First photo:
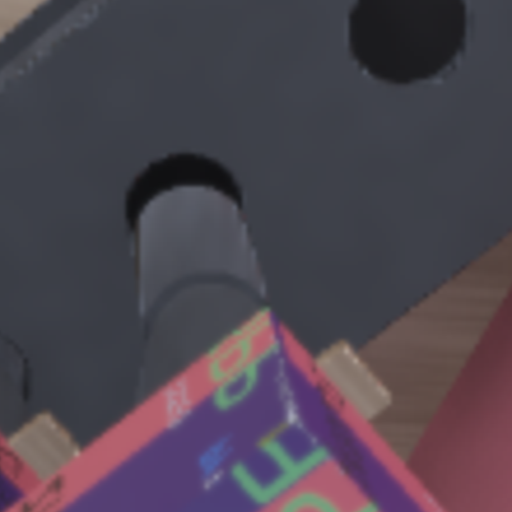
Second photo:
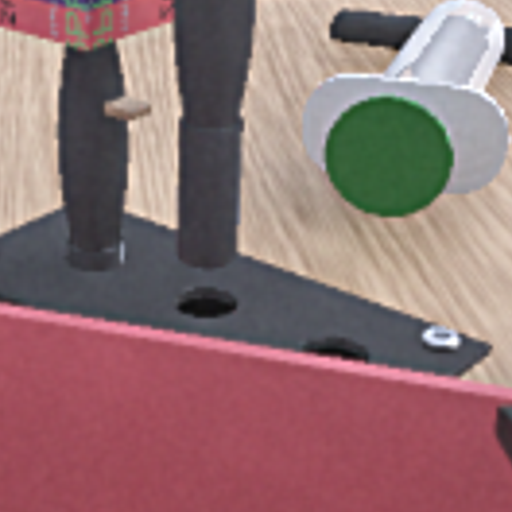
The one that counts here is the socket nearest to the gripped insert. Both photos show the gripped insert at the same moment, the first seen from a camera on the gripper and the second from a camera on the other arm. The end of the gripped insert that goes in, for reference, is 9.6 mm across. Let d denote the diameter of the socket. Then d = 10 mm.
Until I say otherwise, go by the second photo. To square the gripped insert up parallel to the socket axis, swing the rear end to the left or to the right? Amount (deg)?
0°
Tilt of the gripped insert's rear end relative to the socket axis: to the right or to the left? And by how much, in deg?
0°
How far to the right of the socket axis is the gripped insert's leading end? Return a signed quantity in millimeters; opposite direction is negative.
+0.1
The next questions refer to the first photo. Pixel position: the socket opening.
[184, 211]
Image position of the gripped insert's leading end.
[190, 240]
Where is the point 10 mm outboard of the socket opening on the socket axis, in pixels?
[191, 247]
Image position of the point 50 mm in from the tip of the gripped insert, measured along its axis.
[238, 483]
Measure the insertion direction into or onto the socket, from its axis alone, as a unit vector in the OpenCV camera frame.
[0.01, -0.36, 0.93]
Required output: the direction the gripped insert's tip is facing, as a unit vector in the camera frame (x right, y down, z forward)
[0.01, -0.36, 0.93]
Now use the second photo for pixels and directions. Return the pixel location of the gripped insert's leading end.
[207, 255]
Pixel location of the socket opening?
[205, 302]
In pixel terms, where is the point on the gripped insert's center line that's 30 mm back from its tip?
[212, 70]
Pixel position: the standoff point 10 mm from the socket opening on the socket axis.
[207, 245]
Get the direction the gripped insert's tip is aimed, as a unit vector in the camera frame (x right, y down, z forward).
[0.03, 0.88, 0.48]
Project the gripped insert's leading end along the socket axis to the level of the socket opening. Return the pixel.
[205, 302]
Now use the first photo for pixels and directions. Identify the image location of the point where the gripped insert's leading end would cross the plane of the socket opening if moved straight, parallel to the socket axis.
[184, 210]
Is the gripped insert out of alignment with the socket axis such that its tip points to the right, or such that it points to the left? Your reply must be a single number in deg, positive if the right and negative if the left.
0
